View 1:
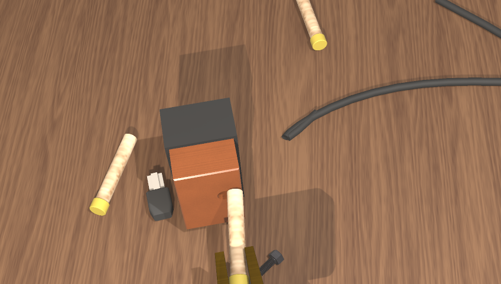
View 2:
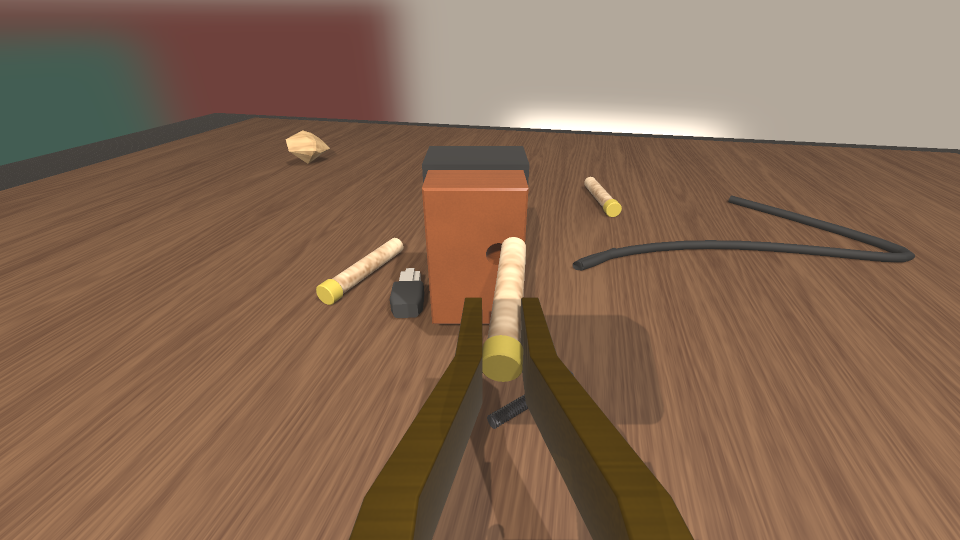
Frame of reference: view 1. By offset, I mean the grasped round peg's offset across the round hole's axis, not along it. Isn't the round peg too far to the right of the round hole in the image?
Yes
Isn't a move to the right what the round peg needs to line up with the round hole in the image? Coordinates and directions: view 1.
No
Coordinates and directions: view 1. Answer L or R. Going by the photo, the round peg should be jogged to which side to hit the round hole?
L
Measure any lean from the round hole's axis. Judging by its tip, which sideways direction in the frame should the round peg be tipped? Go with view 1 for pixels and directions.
Left
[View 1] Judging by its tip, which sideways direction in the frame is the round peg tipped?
Right
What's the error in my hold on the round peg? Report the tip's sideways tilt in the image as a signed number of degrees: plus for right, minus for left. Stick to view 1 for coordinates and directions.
7°
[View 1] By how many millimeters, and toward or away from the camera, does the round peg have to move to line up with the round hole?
4.0 mm away from the camera.
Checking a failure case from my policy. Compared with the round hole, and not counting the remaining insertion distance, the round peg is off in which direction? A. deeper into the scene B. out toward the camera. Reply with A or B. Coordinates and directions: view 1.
B
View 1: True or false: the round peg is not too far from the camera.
True
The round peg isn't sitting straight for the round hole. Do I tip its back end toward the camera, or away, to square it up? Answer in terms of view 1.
Toward
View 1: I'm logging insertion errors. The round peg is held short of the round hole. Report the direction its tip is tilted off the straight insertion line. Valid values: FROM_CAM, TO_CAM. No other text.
TO_CAM
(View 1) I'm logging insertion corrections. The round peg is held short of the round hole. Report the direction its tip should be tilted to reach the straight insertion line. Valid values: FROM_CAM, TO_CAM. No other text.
FROM_CAM
